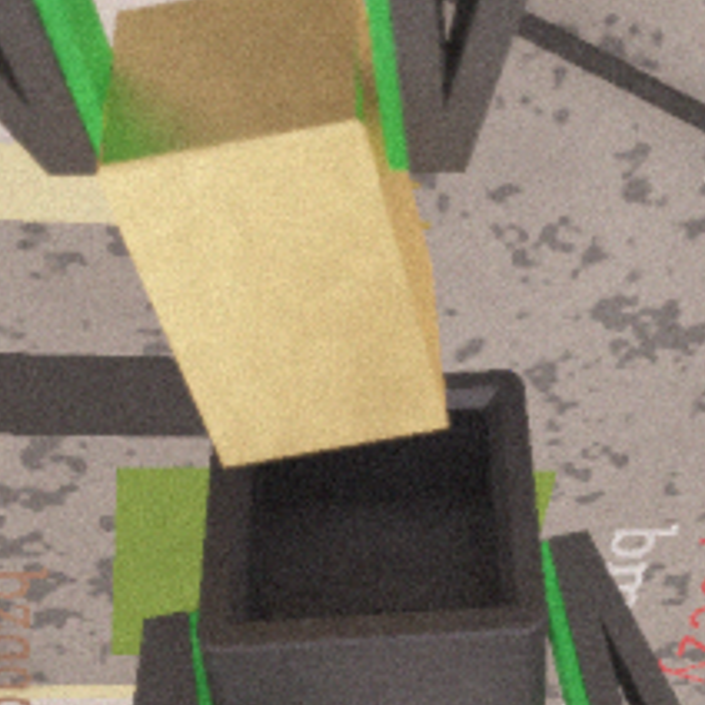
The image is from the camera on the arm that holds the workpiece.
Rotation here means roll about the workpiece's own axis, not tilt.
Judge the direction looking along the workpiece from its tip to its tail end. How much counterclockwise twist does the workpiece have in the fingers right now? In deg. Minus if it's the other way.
-6.0

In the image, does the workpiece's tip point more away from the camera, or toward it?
away

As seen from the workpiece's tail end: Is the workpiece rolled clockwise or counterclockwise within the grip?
counterclockwise
